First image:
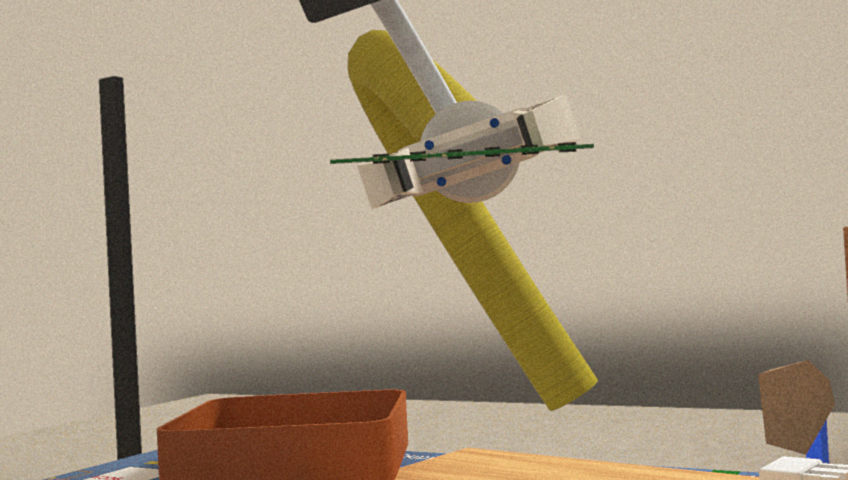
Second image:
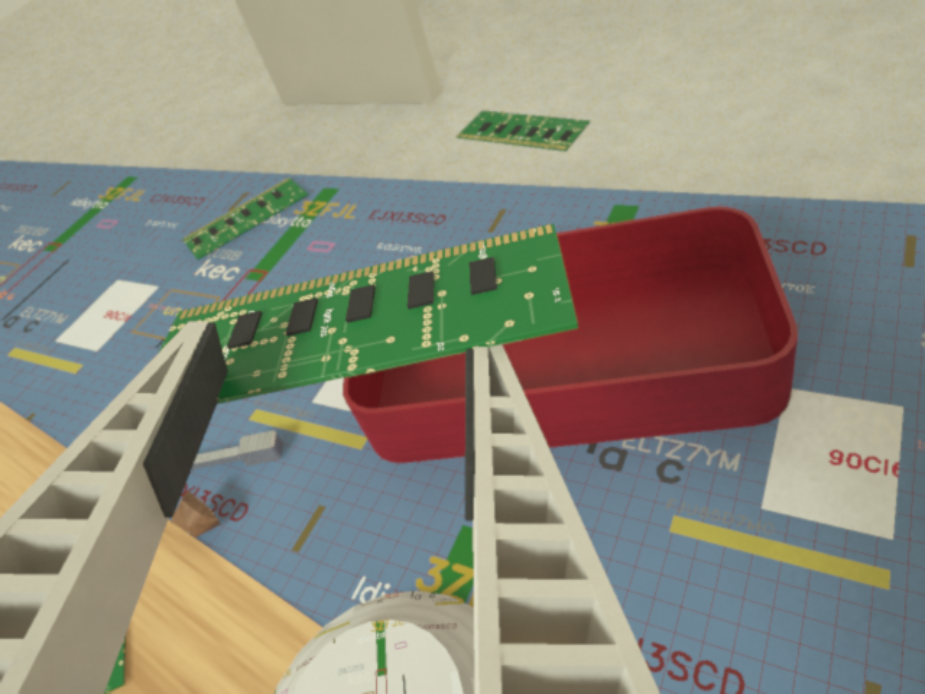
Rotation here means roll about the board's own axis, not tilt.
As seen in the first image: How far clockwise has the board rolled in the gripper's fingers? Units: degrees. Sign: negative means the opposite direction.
15.2
